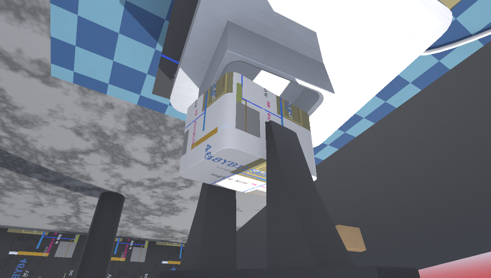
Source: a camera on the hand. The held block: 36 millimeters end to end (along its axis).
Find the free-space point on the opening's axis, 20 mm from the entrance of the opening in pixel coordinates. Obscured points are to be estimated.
(265, 133)

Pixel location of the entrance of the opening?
(262, 107)

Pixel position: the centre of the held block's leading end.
(249, 113)

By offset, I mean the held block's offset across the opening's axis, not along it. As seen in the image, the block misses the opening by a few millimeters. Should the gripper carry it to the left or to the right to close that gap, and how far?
To the right, 8 mm

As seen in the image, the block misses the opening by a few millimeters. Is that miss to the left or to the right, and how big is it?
To the left, 8 mm

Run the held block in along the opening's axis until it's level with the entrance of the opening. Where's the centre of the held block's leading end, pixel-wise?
(248, 98)

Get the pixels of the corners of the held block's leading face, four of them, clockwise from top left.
(183, 111), (230, 68), (312, 115), (261, 142)

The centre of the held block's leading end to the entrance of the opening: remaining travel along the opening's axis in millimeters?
12 mm

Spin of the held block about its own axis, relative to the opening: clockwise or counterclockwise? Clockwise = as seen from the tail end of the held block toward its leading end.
Clockwise

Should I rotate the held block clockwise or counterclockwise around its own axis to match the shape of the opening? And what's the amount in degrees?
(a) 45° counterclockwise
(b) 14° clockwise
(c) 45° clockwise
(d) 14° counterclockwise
d

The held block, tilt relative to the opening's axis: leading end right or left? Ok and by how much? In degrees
Right, 3°

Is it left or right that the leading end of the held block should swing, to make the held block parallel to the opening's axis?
Left

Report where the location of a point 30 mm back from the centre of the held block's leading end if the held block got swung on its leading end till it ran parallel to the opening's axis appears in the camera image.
(252, 160)

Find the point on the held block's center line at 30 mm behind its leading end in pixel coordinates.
(249, 166)

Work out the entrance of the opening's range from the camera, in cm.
14.9 cm

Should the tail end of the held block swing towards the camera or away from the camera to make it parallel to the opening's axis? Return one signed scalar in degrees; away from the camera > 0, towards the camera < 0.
-11

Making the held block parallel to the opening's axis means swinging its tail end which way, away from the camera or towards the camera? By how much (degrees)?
Towards, 11°

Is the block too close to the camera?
Yes.

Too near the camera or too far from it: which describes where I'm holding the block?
Too near the camera.

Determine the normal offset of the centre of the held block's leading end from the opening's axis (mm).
11 mm
